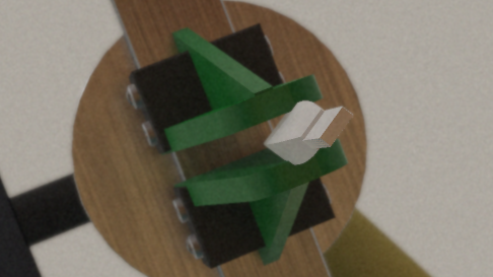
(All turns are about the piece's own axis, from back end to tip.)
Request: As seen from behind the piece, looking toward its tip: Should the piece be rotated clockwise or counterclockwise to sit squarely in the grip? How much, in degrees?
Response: counterclockwise, 31.7°
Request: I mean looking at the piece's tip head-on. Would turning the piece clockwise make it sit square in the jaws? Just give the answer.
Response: yes
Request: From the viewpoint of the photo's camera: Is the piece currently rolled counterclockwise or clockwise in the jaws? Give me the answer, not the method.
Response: counterclockwise
